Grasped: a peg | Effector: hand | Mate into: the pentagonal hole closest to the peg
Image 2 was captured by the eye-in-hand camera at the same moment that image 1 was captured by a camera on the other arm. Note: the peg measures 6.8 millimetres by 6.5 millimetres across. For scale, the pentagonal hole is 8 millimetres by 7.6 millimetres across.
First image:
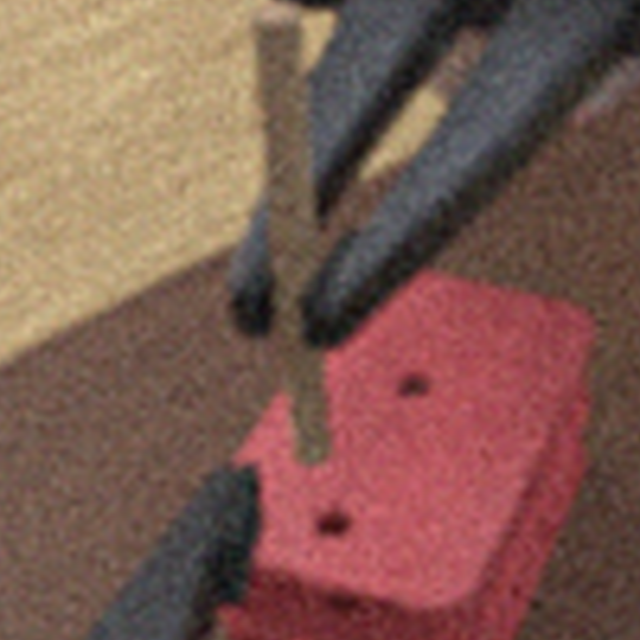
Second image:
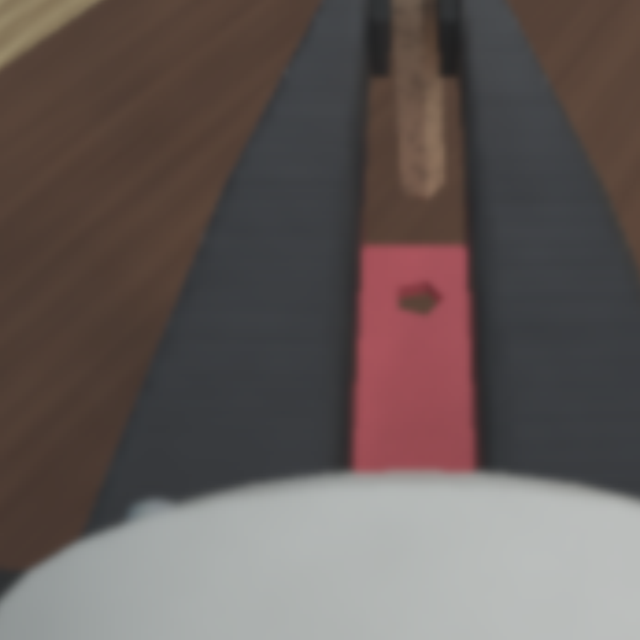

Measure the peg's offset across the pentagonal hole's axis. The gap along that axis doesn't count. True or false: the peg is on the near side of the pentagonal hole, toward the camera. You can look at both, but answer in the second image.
False
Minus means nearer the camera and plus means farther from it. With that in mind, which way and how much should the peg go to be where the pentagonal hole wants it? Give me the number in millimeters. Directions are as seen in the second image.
-3.9 mm
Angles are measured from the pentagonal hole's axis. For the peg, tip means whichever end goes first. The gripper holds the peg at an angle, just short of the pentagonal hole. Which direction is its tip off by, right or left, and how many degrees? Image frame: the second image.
Right, 2 degrees
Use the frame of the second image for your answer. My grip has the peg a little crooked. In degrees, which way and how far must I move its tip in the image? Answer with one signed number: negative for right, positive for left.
2°
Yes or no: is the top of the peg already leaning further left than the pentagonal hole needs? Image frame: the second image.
yes
